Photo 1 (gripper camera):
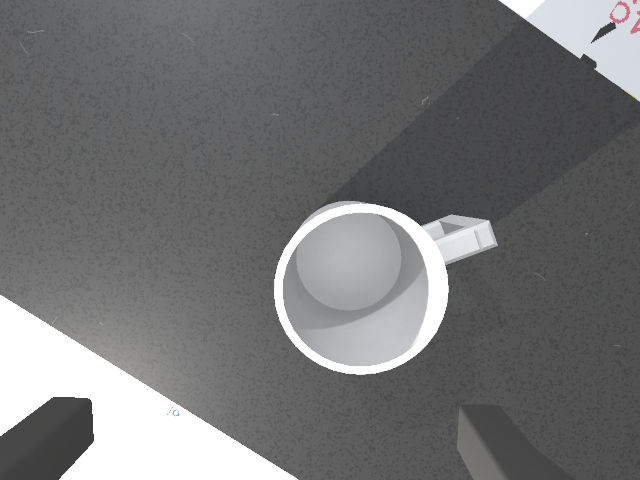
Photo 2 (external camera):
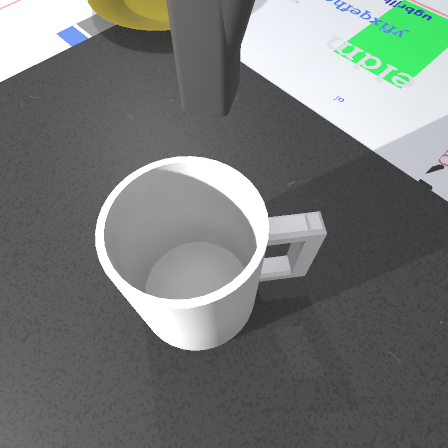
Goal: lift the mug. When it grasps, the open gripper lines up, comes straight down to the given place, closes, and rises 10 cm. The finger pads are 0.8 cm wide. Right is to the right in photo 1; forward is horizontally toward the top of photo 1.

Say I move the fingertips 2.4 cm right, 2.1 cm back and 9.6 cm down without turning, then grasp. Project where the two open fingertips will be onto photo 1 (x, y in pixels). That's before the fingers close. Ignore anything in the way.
(266, 347) and (439, 350)

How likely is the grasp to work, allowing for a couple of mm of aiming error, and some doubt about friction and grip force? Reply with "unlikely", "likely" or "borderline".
unlikely

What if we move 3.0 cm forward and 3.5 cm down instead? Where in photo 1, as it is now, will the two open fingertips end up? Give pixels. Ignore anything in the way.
(154, 260) and (422, 264)
